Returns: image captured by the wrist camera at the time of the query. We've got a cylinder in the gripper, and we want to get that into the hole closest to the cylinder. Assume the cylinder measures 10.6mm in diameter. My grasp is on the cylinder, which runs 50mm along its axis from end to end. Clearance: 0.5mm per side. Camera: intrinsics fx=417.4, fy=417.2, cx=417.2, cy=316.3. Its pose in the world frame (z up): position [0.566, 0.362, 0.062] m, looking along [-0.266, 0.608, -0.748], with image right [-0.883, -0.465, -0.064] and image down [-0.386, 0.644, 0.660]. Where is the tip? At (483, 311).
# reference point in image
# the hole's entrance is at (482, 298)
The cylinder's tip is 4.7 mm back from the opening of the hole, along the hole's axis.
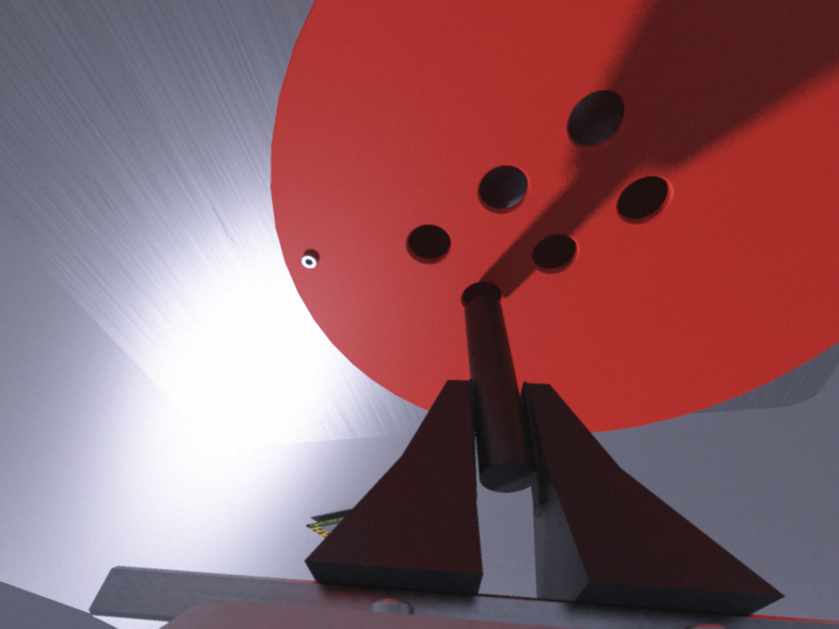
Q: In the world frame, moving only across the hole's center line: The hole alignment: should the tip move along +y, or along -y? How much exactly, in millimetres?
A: 0.6 mm -y

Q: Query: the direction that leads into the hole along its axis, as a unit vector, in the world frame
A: [0.00, 0.00, -1.00]

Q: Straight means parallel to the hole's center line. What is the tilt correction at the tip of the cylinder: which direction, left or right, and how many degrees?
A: Right, 2°

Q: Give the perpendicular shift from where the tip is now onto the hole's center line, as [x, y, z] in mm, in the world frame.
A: [0.4, -0.6, 0.0]

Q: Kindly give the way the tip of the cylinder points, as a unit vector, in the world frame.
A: [0.01, 0.05, -1.00]

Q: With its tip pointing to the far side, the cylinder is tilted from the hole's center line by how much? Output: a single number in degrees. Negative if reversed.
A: 2

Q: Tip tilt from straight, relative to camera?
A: 2° away from the camera.
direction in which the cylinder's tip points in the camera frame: [0.03, -0.63, 0.78]
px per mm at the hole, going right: 3.5
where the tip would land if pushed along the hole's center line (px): (482, 300)
